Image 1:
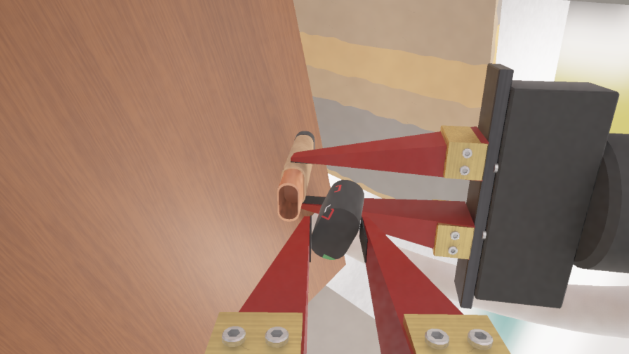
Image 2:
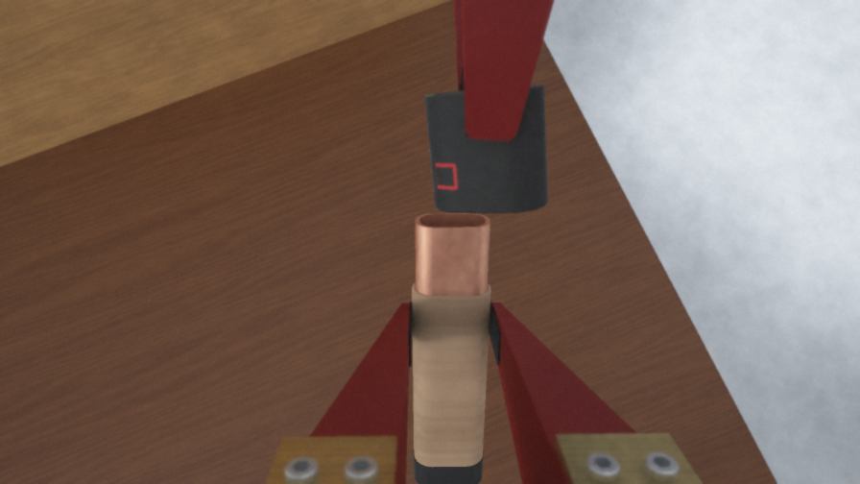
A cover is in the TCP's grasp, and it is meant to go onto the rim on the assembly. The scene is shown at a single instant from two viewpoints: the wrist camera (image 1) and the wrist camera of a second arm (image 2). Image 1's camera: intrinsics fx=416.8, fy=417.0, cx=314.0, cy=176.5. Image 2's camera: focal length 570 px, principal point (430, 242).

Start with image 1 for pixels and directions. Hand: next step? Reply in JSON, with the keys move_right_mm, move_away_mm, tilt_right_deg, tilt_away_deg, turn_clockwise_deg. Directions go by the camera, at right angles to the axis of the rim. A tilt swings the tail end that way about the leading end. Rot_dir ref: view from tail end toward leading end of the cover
{"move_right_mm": -23.1, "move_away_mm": 9.7, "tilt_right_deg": 6, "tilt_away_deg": -6, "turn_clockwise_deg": -23}
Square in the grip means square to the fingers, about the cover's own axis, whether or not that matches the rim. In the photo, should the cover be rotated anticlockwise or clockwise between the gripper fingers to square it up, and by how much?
It should be rotated 22° anticlockwise between the fingers.
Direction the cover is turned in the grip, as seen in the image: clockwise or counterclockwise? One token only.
clockwise
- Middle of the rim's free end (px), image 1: (288, 202)
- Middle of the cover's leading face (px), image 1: (341, 203)
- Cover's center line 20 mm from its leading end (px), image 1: (335, 230)
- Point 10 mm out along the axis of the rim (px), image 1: (285, 212)
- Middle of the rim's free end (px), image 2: (452, 220)
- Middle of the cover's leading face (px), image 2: (490, 204)
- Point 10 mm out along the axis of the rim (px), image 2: (453, 183)
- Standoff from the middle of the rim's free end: 13 mm
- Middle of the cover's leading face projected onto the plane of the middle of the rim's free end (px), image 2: (488, 261)
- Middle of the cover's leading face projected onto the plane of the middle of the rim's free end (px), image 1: (342, 191)
